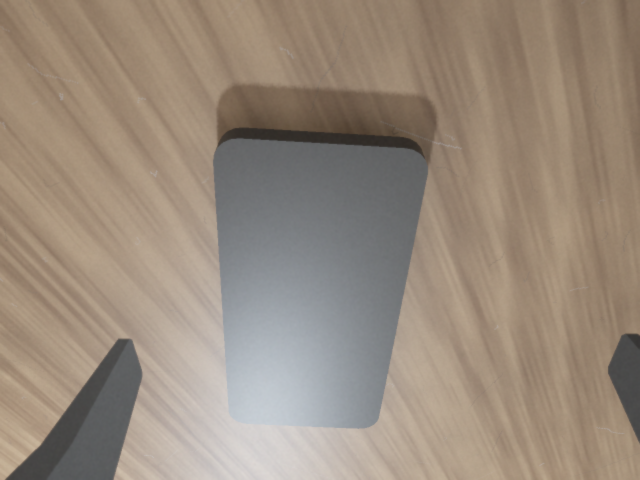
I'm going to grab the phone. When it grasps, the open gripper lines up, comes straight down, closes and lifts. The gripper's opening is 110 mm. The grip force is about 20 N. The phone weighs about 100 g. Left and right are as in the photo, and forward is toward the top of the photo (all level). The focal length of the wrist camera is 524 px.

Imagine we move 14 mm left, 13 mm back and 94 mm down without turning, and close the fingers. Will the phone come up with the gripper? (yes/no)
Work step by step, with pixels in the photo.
Open fingertips: (178, 198) and (459, 194)
Their height above the table: 4 mm
Way in: clear.
The fingers overlap it by 6 mm from their tips.
Width at the pads: 79 mm
Once gripped, the pads press on it about 5° from head-on.
Weight: about 100 g
Center of mass: (311, 305), 57 mm horizontally from the middle of where it's gripped
The pads can hold that.
Answer: yes
